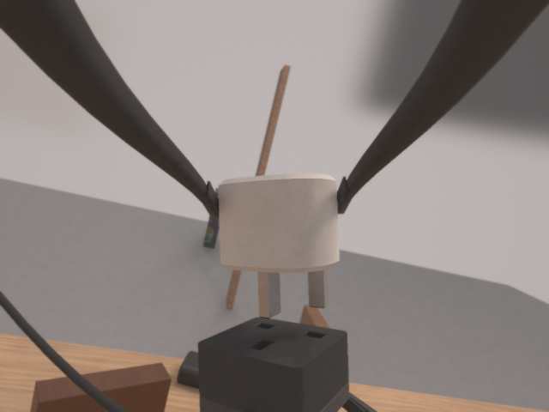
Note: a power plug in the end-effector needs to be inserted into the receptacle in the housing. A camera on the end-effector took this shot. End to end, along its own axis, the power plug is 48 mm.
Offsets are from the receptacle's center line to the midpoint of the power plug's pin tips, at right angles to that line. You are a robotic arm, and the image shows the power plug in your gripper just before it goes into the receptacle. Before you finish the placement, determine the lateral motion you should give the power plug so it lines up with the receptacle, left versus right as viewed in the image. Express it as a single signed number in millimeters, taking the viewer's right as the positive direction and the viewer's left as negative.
-2.7 mm
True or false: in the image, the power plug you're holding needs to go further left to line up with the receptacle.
True
